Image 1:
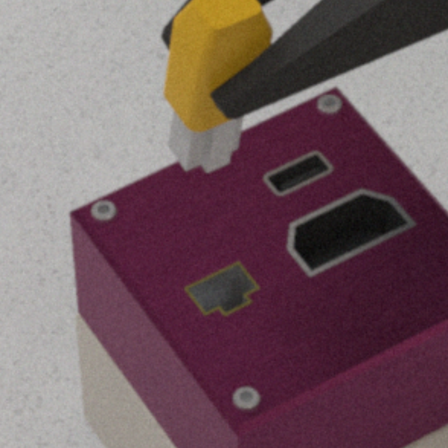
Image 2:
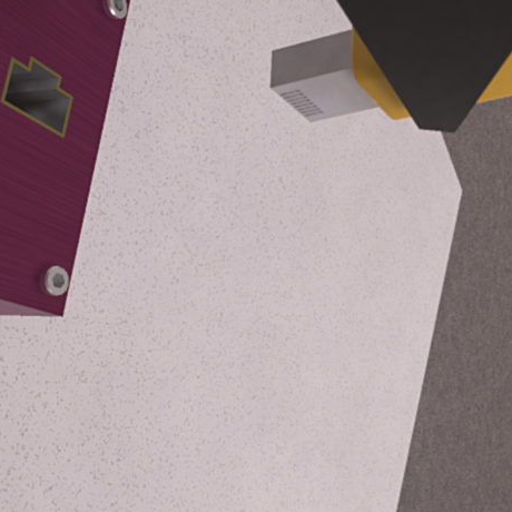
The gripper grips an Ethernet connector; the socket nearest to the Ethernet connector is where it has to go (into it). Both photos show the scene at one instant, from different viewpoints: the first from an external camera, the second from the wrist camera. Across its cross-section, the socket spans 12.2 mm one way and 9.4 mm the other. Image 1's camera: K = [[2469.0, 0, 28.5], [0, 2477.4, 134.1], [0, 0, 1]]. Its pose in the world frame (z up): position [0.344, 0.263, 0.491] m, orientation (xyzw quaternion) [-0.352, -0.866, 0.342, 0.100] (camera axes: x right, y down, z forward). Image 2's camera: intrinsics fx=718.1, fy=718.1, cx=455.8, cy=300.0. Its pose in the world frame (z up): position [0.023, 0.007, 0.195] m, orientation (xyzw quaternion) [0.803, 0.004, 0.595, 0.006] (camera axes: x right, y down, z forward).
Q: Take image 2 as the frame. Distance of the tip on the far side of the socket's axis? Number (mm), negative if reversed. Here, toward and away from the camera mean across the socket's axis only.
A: 4
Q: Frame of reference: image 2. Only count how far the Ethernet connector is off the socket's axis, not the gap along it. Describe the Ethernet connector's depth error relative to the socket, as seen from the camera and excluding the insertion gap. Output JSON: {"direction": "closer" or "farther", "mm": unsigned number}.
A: {"direction": "farther", "mm": 4}
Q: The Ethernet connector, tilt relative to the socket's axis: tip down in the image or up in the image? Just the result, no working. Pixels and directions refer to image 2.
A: down
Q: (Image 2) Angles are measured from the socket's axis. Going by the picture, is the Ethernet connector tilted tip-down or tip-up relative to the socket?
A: tip-down
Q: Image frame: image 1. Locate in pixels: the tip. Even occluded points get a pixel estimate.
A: [202, 148]
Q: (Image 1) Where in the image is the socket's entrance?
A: [222, 288]
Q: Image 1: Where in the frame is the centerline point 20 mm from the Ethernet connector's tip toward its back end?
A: [213, 82]
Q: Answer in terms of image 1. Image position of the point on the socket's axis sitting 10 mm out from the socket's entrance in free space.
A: [221, 257]
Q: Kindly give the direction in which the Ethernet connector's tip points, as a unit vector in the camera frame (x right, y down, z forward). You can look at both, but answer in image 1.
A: [-0.05, 0.61, 0.79]
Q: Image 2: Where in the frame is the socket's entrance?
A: [38, 99]
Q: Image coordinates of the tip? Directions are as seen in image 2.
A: [290, 88]
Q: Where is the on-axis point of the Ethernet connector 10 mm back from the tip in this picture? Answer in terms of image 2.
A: [345, 74]
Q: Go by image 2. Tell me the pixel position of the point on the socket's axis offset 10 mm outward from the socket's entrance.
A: [84, 95]
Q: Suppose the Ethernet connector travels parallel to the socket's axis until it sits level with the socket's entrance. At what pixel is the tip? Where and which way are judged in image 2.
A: [59, 106]
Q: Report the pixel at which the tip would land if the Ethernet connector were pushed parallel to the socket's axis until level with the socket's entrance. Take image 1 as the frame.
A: [206, 300]
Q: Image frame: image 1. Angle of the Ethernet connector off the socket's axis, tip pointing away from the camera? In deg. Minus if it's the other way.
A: 4
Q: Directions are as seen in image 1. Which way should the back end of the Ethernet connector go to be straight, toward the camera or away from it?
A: Away from the camera, by 4°.
